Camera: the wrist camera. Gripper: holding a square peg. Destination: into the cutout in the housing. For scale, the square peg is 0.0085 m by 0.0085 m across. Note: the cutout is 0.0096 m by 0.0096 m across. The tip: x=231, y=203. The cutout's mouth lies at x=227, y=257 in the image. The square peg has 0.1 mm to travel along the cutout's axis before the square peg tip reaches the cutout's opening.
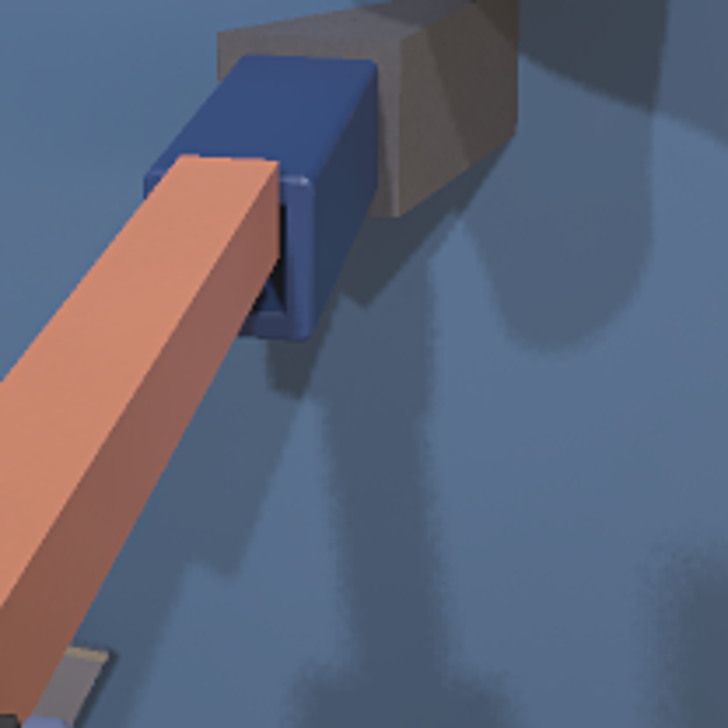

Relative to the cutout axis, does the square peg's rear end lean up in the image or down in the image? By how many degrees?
0 deg

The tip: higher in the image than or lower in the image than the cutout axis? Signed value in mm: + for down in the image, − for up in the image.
-5.0

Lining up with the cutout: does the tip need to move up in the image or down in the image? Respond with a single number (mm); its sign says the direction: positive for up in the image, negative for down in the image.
-5.0

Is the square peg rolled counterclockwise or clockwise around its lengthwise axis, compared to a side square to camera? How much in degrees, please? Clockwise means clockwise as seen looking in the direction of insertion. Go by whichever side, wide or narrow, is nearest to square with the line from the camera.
Counterclockwise, 32 deg

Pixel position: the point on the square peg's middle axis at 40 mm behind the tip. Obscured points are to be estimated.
x=50, y=480

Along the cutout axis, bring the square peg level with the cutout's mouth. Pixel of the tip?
x=232, y=202

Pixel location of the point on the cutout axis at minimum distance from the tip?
x=227, y=258

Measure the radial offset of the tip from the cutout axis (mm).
5.0 mm
